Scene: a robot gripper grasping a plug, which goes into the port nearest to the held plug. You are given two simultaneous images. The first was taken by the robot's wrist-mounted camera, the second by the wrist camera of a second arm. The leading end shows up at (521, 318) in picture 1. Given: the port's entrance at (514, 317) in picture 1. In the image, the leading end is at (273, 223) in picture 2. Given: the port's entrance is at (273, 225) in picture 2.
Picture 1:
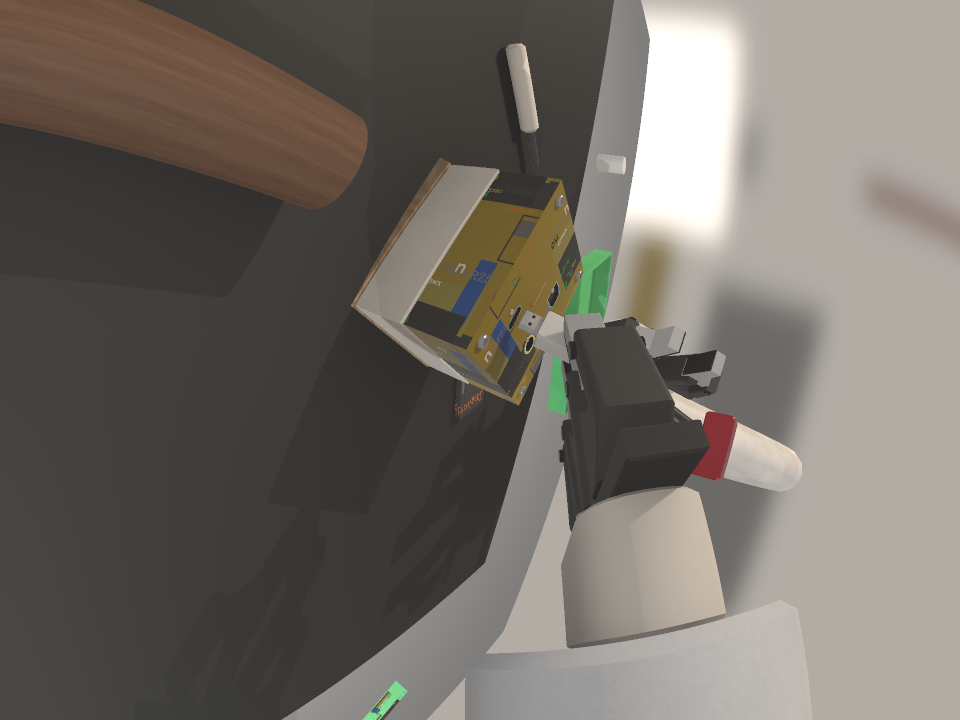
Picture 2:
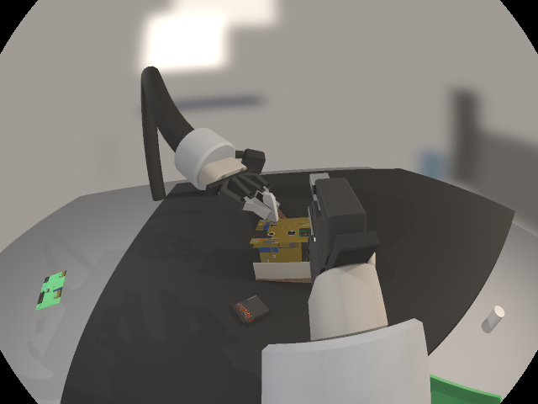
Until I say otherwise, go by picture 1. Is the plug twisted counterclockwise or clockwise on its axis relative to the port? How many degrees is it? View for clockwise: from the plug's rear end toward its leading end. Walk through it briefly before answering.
Across its leading end, its midline runs from (517, 326) to (526, 310)
Matched to the port, that would run from (516, 328) to (527, 308)
So it's rolled about 23° clockwise
Answer: 23 degrees clockwise
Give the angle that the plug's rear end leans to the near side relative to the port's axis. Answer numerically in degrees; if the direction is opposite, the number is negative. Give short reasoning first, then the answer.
If it were straight, the plug would be seen about 66° from end-on
It's seen about 85° from end-on
Its rear end leans 85 - 66 = 19° to the far side, so its leading end points to the near side
Answer: -19
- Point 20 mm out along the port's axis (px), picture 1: (568, 336)
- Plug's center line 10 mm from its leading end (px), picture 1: (549, 331)
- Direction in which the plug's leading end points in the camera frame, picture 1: [-0.89, -0.44, 0.14]
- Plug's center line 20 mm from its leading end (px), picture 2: (271, 211)
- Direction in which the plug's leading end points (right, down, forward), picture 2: [0.15, 0.76, 0.63]
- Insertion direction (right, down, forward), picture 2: [0.12, 0.94, 0.33]
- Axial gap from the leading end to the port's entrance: 2.5 mm
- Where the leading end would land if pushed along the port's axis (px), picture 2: (274, 225)
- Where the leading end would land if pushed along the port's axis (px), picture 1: (515, 316)
